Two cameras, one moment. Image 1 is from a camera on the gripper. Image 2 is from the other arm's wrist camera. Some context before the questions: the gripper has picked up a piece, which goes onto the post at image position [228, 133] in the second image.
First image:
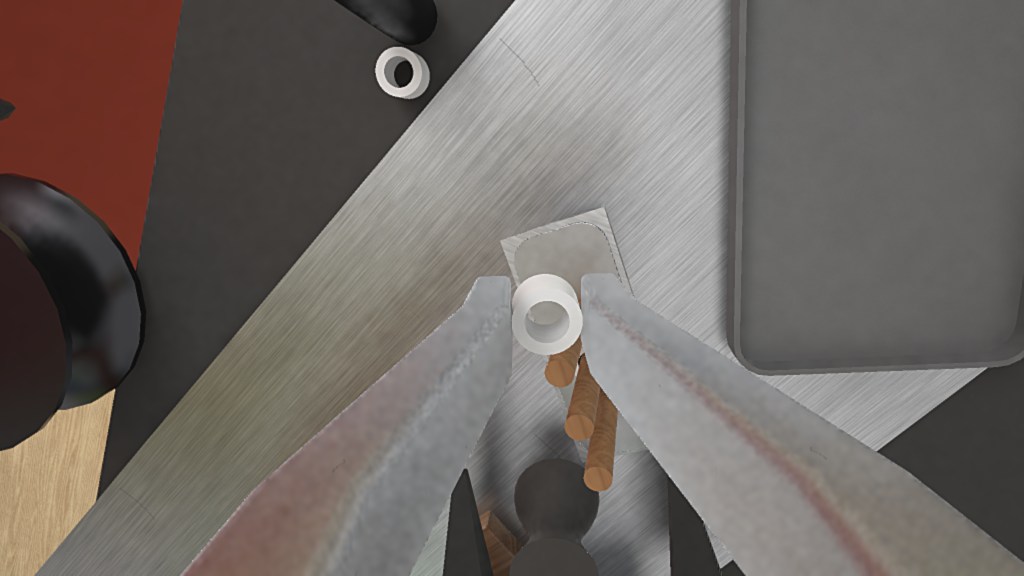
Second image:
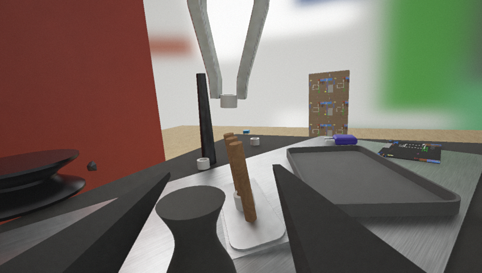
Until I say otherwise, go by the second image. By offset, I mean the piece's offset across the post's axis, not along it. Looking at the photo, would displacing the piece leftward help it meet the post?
Yes
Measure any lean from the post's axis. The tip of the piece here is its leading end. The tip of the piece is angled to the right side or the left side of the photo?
It is angled to the left side.
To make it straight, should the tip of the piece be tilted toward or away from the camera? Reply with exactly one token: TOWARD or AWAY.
TOWARD
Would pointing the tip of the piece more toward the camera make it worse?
No
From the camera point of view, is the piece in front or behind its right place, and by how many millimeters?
Behind, 31.1 mm
